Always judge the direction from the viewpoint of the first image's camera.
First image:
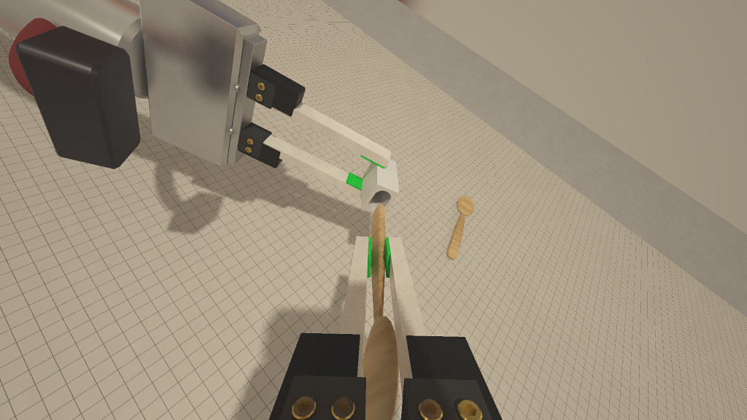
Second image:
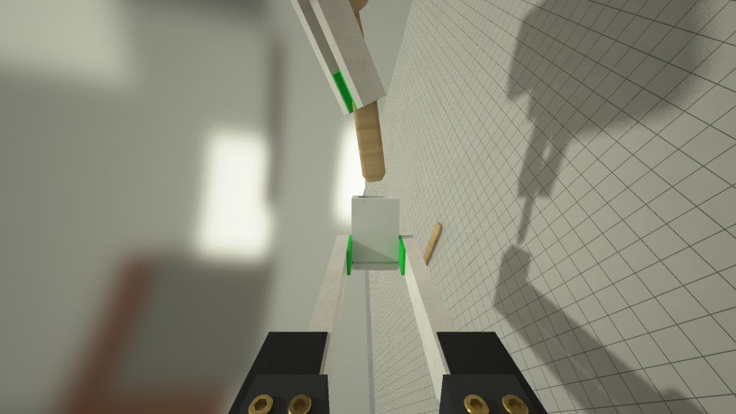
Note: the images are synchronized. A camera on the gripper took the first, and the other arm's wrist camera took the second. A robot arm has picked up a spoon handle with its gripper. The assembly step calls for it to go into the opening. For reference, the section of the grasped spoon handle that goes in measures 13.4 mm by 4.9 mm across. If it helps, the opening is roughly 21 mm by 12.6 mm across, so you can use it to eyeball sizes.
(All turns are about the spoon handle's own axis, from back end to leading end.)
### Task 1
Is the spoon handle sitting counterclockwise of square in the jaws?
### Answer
No
